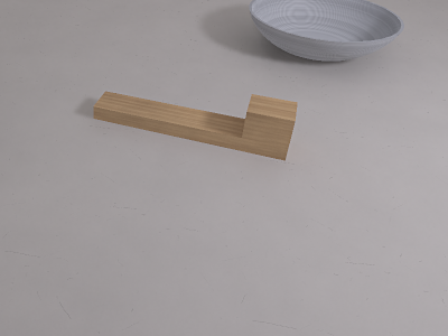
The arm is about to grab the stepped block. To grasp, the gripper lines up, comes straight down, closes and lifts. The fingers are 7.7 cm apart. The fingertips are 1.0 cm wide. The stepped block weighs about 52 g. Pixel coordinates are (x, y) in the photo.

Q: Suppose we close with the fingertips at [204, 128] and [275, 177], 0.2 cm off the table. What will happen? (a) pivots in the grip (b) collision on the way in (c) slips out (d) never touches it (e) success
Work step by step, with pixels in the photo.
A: Way in: a finger hits the stepped block at [200, 118].
Answer: b
